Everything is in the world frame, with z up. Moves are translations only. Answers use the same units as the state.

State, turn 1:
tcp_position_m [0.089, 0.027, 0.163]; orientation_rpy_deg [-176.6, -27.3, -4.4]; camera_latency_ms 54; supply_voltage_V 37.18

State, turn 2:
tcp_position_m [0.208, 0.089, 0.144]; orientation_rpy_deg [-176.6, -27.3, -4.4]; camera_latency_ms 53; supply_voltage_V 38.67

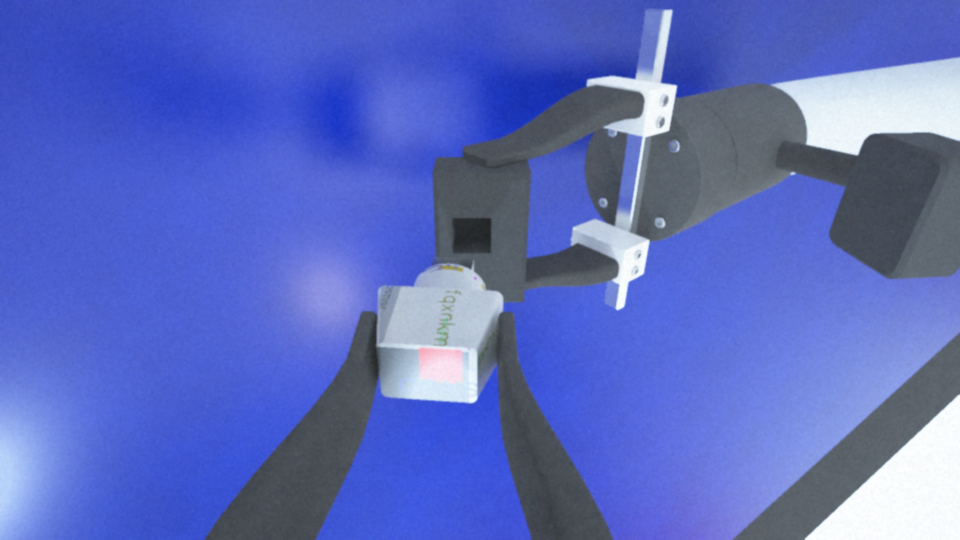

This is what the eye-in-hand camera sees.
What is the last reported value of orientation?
[-176.6, -27.3, -4.4]
